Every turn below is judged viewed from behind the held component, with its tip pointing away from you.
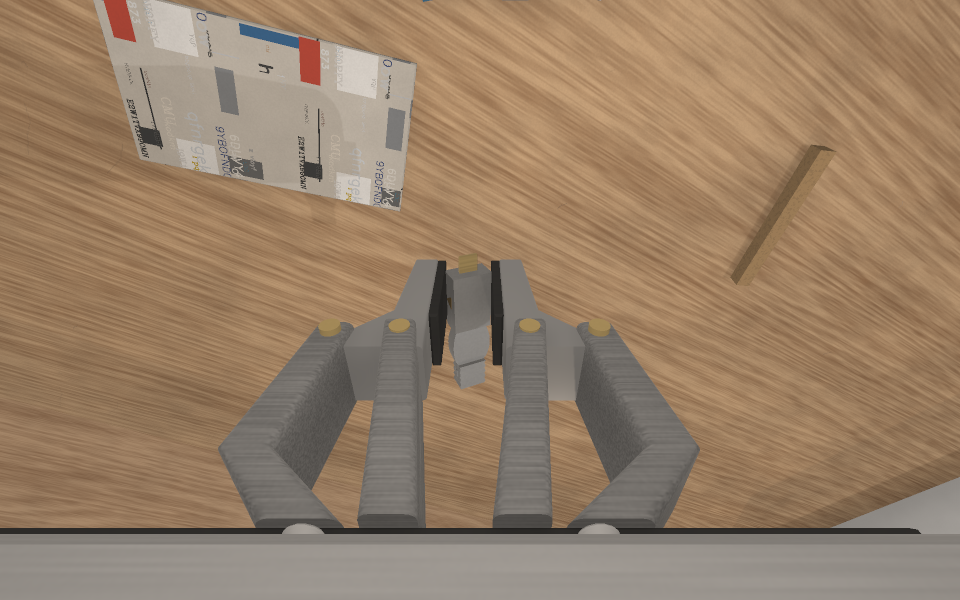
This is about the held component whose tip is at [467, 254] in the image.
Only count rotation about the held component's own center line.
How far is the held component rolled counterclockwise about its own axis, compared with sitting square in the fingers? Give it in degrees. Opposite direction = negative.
-25
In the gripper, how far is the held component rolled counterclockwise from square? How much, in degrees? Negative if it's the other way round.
-25
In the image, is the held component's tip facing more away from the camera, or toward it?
toward
